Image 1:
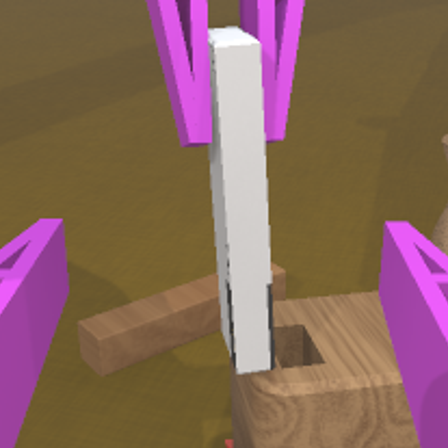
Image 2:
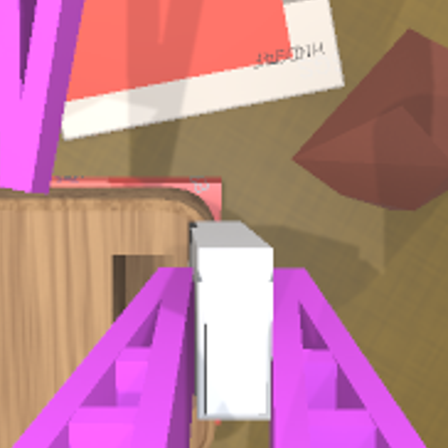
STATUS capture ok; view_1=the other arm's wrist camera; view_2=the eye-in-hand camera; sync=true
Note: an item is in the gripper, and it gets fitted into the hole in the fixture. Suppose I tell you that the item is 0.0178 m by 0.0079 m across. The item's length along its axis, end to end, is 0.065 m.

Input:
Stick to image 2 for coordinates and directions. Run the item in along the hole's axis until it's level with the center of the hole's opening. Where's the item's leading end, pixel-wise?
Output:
[214, 277]

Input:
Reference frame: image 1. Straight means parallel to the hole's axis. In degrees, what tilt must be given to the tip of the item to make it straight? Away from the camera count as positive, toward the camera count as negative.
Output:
-2°

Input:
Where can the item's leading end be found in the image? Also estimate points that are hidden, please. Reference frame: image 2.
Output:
[214, 279]

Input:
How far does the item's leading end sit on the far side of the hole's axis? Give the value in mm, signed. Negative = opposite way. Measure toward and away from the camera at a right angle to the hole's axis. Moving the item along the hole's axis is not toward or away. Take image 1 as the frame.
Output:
-8.4

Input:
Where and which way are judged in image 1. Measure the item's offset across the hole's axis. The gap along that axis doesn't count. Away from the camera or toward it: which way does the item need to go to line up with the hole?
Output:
away

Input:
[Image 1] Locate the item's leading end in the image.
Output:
[248, 352]

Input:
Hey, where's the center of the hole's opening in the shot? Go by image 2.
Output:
[143, 317]

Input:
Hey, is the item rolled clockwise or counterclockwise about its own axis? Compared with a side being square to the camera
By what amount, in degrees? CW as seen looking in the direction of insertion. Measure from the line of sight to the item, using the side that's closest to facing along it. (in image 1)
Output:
9 degrees counterclockwise

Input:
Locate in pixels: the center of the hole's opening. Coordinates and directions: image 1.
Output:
[292, 345]

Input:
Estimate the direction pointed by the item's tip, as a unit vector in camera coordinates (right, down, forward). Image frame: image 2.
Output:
[-0.05, -0.13, 0.99]

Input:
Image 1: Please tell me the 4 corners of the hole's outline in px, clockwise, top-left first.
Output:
[262, 328], [303, 324], [326, 363], [281, 368]

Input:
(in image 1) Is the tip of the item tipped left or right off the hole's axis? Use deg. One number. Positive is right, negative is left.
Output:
+2

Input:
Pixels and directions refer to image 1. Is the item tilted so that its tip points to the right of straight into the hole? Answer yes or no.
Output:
yes

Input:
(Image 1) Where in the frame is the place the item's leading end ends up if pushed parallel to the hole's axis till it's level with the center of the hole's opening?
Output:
[248, 364]

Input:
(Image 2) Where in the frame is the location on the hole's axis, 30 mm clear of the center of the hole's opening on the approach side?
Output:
[130, 351]

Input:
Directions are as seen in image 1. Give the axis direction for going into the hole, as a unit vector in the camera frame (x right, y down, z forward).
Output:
[0.03, 0.93, 0.36]

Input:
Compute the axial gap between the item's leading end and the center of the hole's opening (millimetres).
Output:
2.7

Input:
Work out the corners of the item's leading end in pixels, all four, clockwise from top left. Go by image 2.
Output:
[193, 225], [235, 225], [235, 333], [193, 333]

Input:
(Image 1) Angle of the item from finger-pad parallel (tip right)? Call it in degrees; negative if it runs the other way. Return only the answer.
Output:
+4
